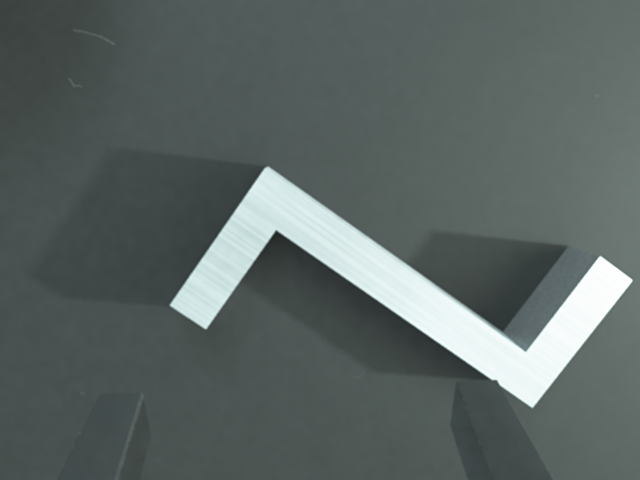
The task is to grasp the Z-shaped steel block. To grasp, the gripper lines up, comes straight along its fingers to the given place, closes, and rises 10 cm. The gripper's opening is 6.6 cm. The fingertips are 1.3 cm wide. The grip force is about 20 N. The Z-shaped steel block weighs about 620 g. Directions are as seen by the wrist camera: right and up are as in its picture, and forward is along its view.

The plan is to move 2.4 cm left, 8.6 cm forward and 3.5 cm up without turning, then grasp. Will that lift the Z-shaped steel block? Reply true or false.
false

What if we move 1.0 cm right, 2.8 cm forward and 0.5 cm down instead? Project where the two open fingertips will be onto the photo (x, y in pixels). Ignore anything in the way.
(215, 404) and (465, 394)

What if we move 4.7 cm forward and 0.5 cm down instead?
(193, 384) and (417, 376)

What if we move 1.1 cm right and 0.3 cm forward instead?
(201, 412) and (500, 400)

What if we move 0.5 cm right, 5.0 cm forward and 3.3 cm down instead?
(211, 476) and (431, 467)

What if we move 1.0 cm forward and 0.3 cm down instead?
(159, 416) and (442, 405)
